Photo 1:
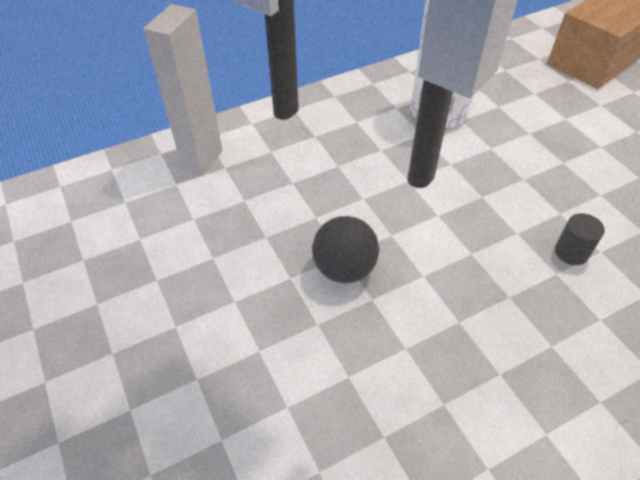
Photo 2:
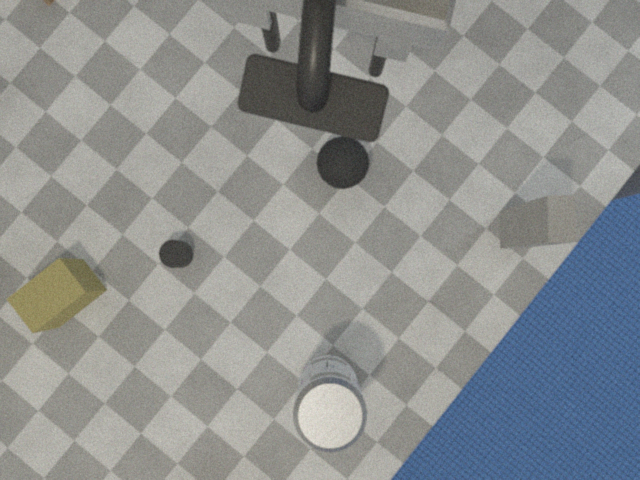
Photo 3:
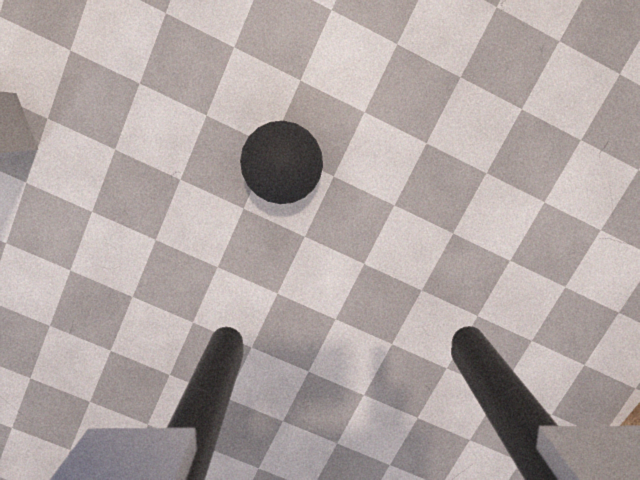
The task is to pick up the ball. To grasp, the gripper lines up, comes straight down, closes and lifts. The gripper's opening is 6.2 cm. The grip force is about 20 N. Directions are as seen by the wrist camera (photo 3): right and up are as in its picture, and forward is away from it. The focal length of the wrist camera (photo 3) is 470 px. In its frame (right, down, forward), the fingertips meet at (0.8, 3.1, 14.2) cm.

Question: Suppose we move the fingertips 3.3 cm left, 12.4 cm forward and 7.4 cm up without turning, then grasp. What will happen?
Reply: It's held firmly, and lifts cleanly.
